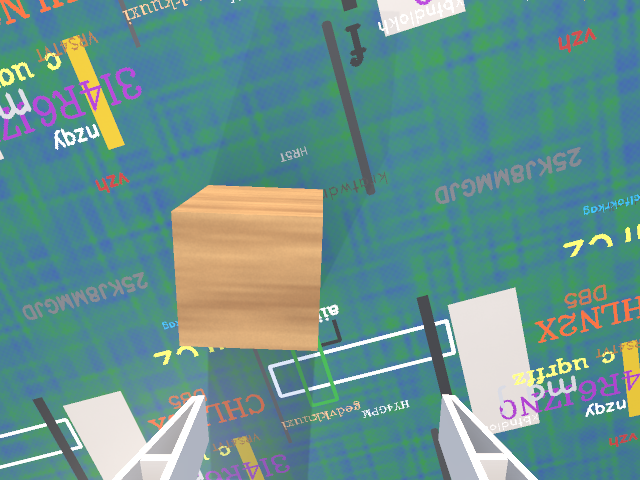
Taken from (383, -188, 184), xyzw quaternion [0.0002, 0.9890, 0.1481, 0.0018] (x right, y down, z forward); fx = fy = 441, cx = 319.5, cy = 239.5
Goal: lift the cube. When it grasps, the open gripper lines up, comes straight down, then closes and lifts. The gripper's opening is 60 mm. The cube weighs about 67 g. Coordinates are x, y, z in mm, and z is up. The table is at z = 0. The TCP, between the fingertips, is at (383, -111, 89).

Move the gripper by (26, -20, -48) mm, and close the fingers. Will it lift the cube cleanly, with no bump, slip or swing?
Yes.
